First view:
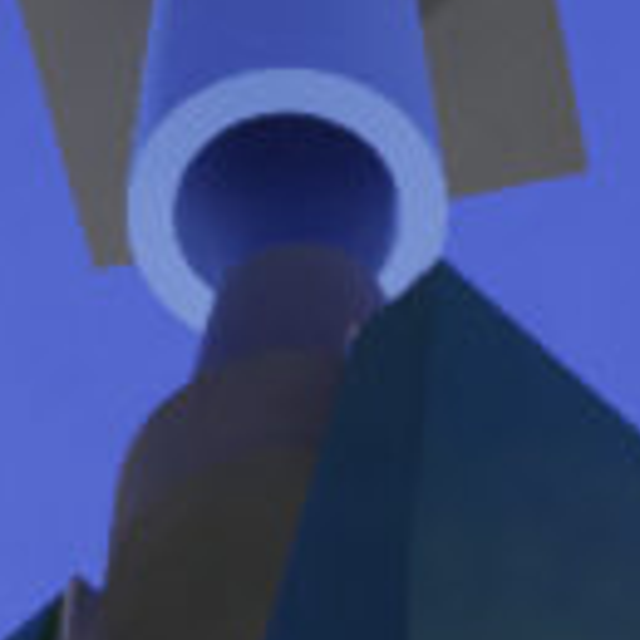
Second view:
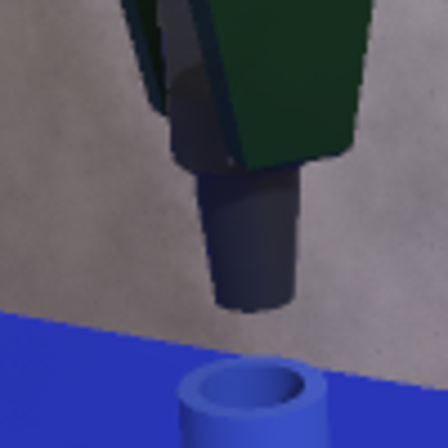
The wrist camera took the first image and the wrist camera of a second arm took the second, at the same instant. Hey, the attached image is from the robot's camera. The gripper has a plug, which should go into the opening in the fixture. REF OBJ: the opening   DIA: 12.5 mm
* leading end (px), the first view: (300, 324)
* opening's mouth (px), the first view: (287, 216)
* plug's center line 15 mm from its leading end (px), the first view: (301, 483)
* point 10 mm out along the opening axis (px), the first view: (288, 304)
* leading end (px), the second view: (254, 297)
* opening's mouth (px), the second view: (252, 385)
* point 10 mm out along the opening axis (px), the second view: (248, 306)
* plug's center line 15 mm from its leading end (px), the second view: (246, 172)
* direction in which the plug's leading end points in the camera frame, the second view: [0.06, 0.93, 0.35]
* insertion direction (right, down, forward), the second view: [0.04, 0.93, 0.35]
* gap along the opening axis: 11 mm
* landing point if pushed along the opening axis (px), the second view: (259, 384)
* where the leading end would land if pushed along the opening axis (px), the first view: (298, 226)
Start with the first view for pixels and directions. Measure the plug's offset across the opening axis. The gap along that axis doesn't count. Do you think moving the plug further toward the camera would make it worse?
No
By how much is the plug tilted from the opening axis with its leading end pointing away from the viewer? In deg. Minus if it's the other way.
1
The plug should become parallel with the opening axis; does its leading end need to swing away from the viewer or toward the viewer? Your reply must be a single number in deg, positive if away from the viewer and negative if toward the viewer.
-1
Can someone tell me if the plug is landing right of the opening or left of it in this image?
It's landing right of it.
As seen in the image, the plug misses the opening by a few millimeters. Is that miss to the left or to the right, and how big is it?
To the right, 1 mm
